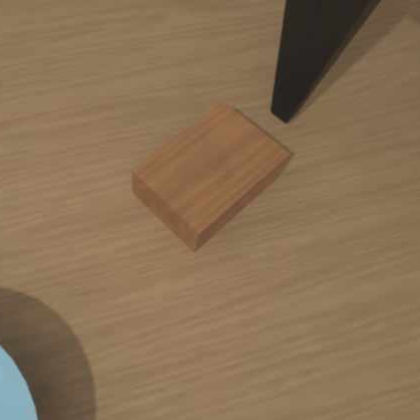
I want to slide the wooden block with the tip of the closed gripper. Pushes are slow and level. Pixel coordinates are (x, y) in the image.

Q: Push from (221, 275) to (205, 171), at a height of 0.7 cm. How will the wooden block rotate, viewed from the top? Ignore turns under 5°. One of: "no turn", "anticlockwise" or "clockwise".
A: clockwise
